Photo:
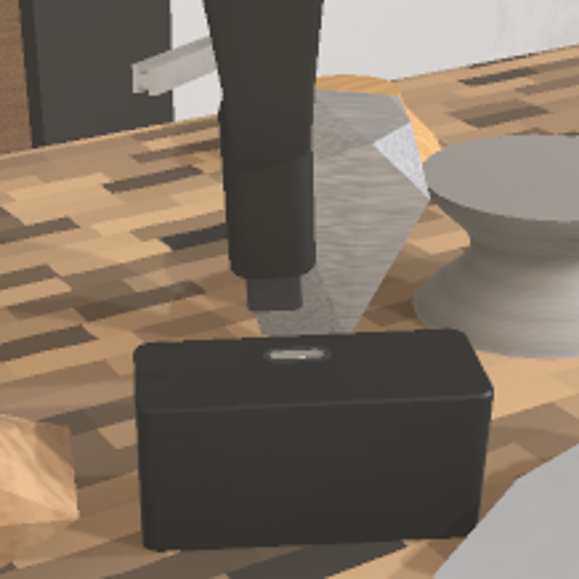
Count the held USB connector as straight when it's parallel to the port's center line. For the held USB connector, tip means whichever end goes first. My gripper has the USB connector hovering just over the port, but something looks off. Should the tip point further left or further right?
Further left.

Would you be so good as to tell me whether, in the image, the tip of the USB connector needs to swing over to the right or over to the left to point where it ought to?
It needs to swing 3° over to the left.

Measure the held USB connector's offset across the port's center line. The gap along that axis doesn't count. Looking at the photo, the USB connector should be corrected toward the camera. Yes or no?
No

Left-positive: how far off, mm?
3.5 mm

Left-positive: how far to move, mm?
-3.5 mm

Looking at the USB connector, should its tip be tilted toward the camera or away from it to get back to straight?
toward

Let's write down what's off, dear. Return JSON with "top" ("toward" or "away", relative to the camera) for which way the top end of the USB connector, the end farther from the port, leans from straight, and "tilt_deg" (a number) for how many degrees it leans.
{"top": "toward", "tilt_deg": 6}
